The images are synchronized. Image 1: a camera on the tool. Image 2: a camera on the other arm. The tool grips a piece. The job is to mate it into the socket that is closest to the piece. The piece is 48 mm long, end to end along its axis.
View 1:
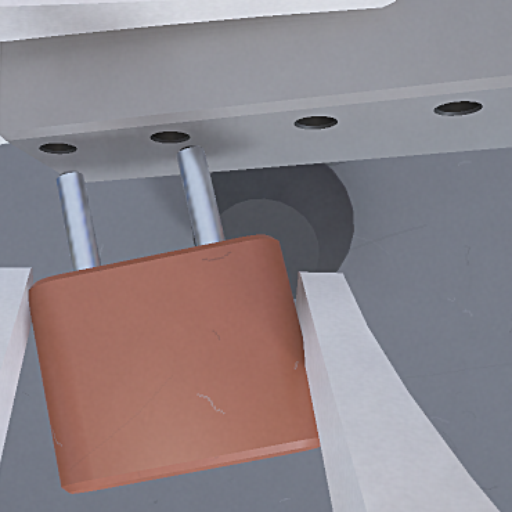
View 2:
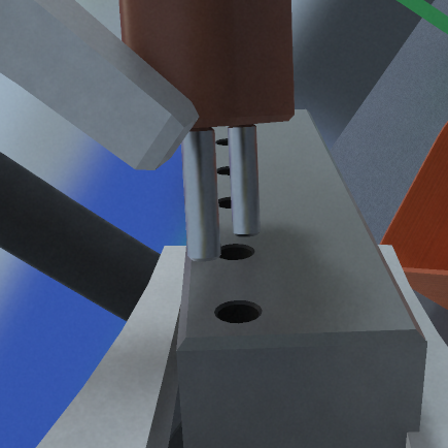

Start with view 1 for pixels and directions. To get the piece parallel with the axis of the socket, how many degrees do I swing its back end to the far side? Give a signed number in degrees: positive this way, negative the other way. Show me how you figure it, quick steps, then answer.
If it were straight, the piece would be seen about 74° from end-on
It's seen about 69° from end-on
Its back end leans 74 - 69 = 5° to the near side, so its tip points to the far side
Answer: +5
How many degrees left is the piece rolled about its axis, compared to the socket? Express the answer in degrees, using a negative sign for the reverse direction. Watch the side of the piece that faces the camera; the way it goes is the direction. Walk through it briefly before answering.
Across its tip, its midline runs from (55, 177) to (202, 146)
Matched to the socket, that would run from (62, 184) to (199, 138)
So it's rolled about 19° right
Answer: -19
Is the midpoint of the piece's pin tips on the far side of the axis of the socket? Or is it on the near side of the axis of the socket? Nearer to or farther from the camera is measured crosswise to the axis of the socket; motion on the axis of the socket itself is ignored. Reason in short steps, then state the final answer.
View 1: tip at (129, 162), socket at (112, 143)
View 2: tip at (227, 246), socket at (236, 279)
Let g be the gap along the axis, d the offset away from view 1's camera, and s the offset to the right in view 1
s ≈ 2.6 mm
In view 1 it looks 2.9 mm out along the axis: 0.96 g + 0.29 d = 2.9
In view 2 it looks -1.1 mm across the axis (right is positive): 0.94 d + 0.35 s = -1.1
Solving: g = 3.7 mm, d = -2.1 mm
Answer: near side
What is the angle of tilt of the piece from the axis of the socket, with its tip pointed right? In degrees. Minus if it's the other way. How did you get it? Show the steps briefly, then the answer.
Tip at (129, 162)
30 mm back along its center line: (168, 349)
If it were straight, that would be at (124, 355)
The difference has a component of 43.5 px right
At about 6.75 px/mm, that's 43.5 / 6.75 = 6.4 mm
Its back end leans asin(6.4 / 30) = 12° that way, so its tip points left
Answer: -12
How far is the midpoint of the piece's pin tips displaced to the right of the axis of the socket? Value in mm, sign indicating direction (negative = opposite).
+2.6
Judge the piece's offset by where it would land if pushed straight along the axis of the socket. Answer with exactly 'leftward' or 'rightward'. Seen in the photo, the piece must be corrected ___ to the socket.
leftward
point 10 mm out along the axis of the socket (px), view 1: (111, 204)
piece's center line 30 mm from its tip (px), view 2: (216, 27)
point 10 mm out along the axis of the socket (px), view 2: (234, 212)
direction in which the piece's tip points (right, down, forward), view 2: [0.05, 0.98, 0.19]
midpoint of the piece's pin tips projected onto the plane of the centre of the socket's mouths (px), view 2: (228, 269)
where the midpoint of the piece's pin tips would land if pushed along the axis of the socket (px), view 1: (129, 139)
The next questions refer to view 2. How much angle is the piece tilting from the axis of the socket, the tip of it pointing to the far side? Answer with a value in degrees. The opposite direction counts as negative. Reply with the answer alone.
-14
